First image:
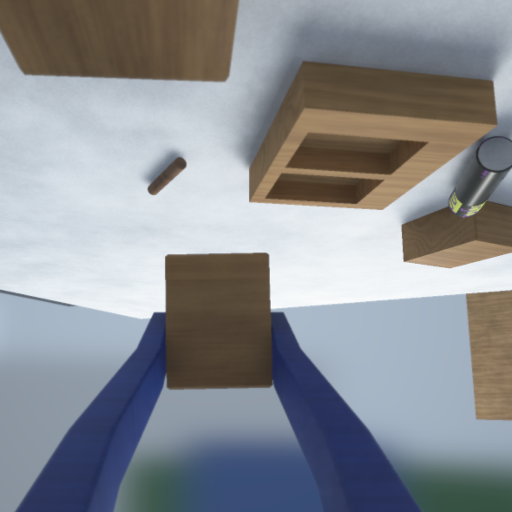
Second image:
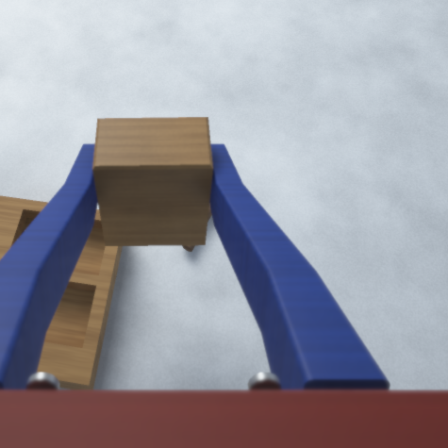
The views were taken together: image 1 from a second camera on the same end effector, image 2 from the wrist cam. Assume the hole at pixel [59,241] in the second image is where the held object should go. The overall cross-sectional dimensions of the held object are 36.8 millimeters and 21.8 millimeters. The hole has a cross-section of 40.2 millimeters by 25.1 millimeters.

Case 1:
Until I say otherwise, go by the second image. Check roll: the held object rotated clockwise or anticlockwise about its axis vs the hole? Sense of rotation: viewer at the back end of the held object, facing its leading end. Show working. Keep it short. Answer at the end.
Across its leading end, its midline runs from (109, 222) to (201, 221)
Matched to the hole, that would run from (110, 216) to (200, 227)
So it's rolled about 9° anticlockwise
=> anticlockwise
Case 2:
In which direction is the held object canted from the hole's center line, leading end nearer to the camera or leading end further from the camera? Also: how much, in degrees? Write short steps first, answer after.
Leading end at (155, 221)
30 mm back along its center line: (153, 174)
If it were straight, that would be at (155, 181)
The difference has a component of 7.8 px further from the camera
At about 2.54 px/mm, that's 7.8 / 2.54 = 3.1 mm
Its back end leans asin(3.1 / 30) = 6° that way, so its leading end points nearer to the camera
=> nearer, 6°
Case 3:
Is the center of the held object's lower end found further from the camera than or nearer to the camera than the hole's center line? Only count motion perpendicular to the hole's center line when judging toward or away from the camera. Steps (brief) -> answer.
The second image: leading end at (155, 221), hole at (59, 241)
The first image: leading end at (217, 257), hole at (322, 189)
Let g be the gap along the axis, d the offset away from the second image's camera, and s the offset to the right in the second image
s ≈ 39.4 mm
In the second image it looks -5.6 mm out along the axis: 0.45 g + 0.88 d - 0.16 s = -5.6
In the first image it looks 21.7 mm out along the axis: 0.93 g + 0.38 d = 21.7
Solving: g = 29.1 mm, d = -14.1 mm
=> nearer
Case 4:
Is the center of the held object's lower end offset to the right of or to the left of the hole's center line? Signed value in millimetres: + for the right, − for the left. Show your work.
Leading end at (155, 221), hole at (59, 241)
Gap along the axis ≈ 29.3 mm
Pushed straight in, it lands at (155, 253)
Its miss has a component of 92.3 px to the right
Scale that way ≈ 2.34 px/mm
Offset = 92.3 / 2.34 = 39.4 mm
=> 39.4
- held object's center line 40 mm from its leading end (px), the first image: (219, 365)
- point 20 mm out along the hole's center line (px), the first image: (323, 238)
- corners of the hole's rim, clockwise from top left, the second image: (23, 209), (110, 221), (98, 275), (5, 261)
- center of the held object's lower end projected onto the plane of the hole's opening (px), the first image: (217, 183)
